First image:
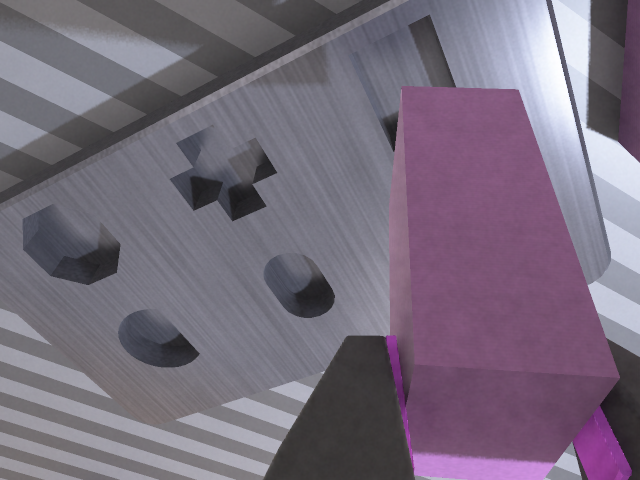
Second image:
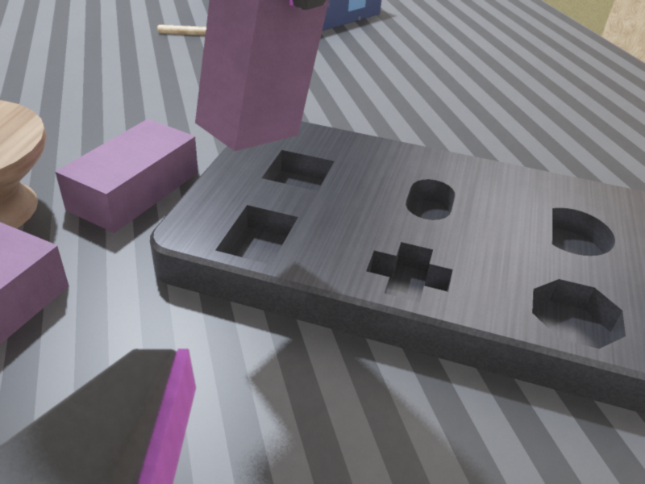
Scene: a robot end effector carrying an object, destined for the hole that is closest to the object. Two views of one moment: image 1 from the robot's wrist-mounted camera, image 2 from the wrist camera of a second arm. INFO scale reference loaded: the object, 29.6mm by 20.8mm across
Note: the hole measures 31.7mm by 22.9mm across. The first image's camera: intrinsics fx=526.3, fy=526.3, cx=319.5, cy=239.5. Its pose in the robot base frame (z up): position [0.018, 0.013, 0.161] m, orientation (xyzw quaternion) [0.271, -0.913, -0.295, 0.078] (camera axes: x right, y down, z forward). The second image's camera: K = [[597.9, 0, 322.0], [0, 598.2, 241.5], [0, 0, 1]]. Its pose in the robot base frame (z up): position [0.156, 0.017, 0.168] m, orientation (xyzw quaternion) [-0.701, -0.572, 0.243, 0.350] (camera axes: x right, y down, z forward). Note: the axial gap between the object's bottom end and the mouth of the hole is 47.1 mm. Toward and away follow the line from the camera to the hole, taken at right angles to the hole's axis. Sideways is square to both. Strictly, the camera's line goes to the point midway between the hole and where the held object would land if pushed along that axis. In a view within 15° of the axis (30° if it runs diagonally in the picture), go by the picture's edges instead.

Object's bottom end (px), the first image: [446, 154]
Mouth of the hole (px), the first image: [410, 88]
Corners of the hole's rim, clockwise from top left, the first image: [348, 55], [429, 14], [468, 119], [393, 152]
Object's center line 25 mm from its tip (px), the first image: [459, 243]
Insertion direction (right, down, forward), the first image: [0.02, -0.58, 0.81]
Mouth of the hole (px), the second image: [258, 233]
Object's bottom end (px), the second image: [247, 129]
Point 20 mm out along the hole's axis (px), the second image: [257, 191]
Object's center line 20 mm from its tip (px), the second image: [257, 74]
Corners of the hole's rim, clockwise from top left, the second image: [246, 204], [298, 217], [271, 264], [214, 250]
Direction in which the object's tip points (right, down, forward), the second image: [-0.23, 0.80, 0.56]
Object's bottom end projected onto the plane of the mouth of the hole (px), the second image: [250, 234]
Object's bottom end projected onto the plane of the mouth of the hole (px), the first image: [415, 77]
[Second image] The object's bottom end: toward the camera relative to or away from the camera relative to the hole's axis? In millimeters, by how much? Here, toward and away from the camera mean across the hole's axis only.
1.1 mm toward
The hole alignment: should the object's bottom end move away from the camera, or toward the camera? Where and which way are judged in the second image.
Away
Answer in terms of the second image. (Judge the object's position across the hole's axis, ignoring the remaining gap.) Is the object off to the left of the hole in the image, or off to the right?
It's off to the left.
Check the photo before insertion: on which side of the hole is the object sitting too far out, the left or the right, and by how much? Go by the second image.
The left, 3.2 mm
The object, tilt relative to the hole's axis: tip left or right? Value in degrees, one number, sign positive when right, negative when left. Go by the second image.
-10
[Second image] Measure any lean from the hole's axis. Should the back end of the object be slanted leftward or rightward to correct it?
It should be slanted leftward.
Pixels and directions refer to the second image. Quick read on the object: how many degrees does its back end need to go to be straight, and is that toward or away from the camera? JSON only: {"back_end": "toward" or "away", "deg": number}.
{"back_end": "toward", "deg": 3}
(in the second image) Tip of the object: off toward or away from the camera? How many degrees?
Toward, 3°
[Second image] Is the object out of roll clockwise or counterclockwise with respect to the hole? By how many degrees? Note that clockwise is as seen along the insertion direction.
27 degrees clockwise
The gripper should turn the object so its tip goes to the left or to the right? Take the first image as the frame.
So the tip goes to the left.
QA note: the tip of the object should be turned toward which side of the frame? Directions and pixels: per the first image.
Left
